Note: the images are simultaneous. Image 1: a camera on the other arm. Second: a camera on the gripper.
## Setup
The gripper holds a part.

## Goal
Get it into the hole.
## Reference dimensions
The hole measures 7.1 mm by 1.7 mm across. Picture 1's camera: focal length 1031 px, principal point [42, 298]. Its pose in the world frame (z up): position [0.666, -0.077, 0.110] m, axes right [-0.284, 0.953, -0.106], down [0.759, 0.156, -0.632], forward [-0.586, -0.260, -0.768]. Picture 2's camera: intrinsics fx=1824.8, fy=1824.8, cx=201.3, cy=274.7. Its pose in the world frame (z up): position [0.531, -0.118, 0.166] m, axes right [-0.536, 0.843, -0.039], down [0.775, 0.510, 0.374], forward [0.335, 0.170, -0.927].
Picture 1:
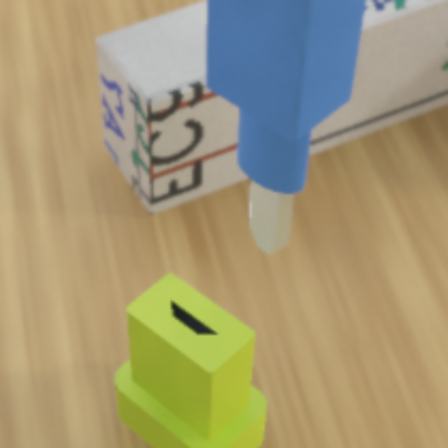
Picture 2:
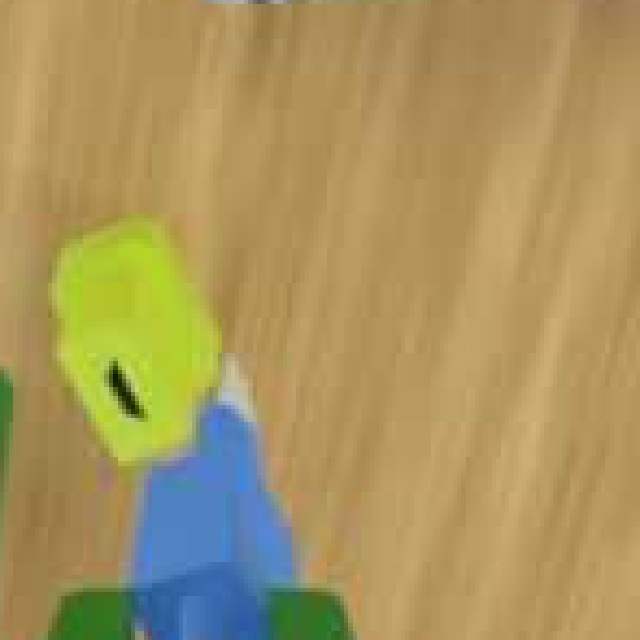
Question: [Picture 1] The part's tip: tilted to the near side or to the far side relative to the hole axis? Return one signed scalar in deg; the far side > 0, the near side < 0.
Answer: +2.7
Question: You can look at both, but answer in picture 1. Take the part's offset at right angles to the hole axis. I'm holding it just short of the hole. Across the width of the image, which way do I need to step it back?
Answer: To the left.
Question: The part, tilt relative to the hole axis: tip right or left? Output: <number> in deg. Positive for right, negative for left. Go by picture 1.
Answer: +0.3
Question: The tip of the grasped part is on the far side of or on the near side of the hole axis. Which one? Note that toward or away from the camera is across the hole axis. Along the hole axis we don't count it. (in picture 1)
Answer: Far side
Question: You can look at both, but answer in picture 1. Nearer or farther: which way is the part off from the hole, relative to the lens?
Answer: Farther
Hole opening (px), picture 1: [189, 320]
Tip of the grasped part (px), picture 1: [263, 249]
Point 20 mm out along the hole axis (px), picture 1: [190, 190]
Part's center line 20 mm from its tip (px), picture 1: [275, 114]
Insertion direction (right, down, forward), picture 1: [0.11, 0.63, 0.77]
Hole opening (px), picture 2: [123, 392]
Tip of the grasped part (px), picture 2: [237, 371]
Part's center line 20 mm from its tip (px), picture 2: [225, 492]
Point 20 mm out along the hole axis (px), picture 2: [103, 503]
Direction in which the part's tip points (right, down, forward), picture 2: [0.06, -0.41, 0.91]
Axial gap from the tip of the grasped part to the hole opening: 3.5 mm
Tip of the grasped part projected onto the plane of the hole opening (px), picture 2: [237, 354]
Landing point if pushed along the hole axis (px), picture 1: [262, 270]
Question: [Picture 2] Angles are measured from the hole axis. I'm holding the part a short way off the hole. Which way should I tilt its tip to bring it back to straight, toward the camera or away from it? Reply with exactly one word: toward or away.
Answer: away
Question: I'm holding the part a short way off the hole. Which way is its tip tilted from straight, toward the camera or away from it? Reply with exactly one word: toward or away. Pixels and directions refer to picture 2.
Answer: toward
